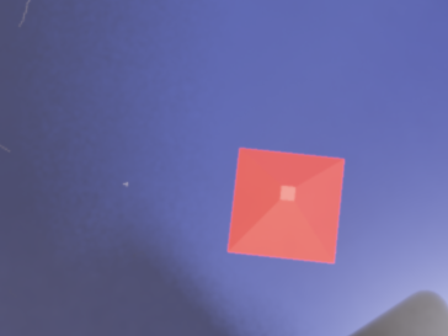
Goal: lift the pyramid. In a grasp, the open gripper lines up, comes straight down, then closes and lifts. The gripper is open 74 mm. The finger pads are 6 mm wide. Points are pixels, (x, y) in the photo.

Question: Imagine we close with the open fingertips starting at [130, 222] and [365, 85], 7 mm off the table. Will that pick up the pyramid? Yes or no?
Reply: No
